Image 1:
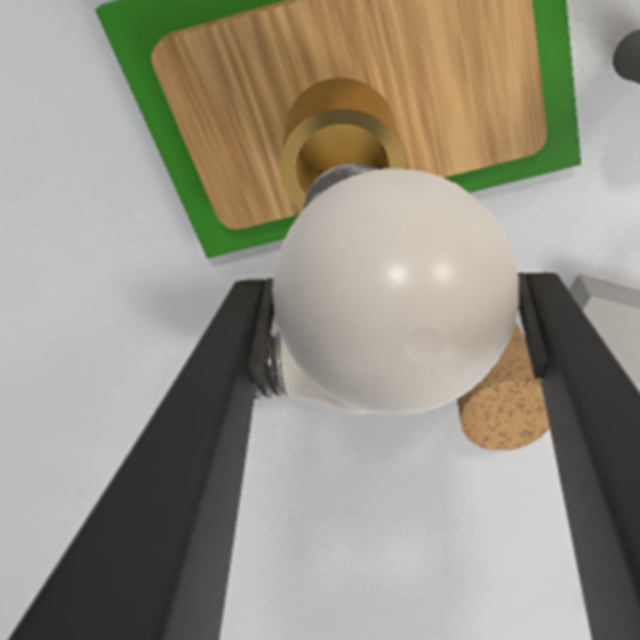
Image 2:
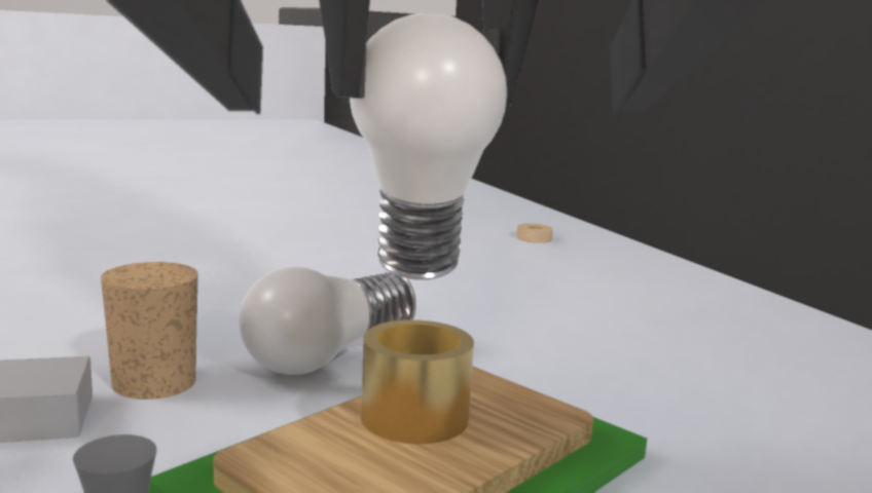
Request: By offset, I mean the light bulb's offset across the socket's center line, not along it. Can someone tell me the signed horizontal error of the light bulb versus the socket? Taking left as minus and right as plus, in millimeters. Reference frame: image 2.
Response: -1.4 mm

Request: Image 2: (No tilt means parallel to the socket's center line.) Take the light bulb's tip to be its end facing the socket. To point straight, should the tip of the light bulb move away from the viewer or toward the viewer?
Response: toward

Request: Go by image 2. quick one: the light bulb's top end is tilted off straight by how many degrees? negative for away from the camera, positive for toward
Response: +13°

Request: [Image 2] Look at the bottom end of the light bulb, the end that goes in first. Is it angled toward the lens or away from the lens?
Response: away

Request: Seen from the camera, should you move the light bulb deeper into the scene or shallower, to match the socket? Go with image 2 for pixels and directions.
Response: Deeper
